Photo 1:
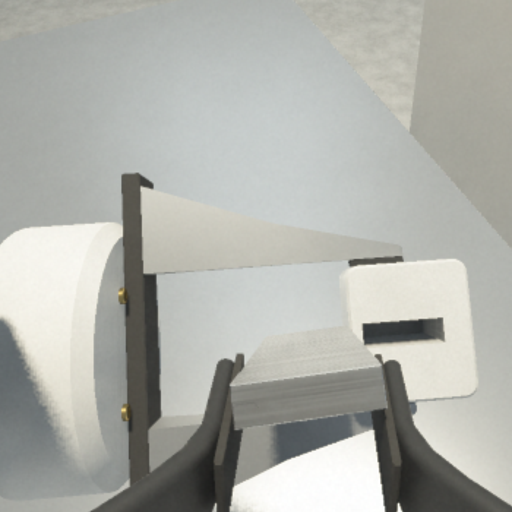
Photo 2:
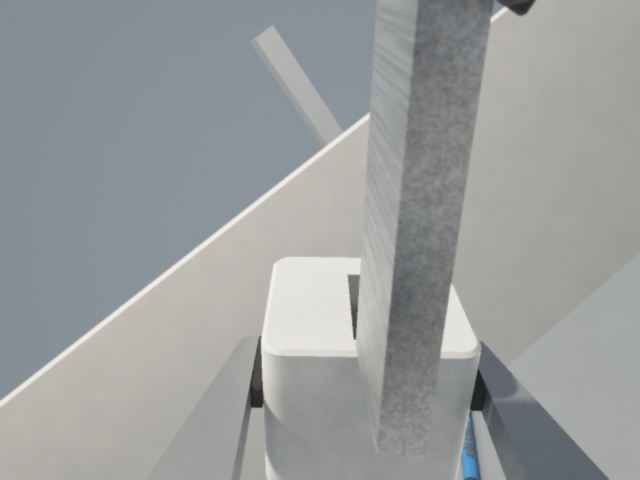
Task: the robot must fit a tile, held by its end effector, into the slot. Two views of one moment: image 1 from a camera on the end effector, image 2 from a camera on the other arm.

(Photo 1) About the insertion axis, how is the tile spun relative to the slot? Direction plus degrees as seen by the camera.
CCW 3°
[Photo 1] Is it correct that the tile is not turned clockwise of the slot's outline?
Yes
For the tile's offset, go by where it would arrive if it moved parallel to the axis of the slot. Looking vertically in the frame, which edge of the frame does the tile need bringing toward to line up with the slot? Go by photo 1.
The top edge
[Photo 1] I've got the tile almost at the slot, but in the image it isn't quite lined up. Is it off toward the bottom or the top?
bottom
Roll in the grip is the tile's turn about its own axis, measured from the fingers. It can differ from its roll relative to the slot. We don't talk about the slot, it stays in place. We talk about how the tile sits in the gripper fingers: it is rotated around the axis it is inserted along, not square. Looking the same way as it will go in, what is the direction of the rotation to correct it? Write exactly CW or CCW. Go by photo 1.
CW
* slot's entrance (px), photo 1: [403, 333]
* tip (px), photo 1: [308, 342]
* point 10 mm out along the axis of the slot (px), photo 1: [409, 336]
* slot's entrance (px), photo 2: [367, 304]
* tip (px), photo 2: [386, 394]
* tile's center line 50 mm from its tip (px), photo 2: [417, 65]
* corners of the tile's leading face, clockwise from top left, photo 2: [355, 346], [393, 346], [425, 455], [375, 456]
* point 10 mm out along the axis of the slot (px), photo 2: [370, 262]
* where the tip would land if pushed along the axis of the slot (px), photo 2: [385, 403]
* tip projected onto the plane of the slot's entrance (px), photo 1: [308, 341]
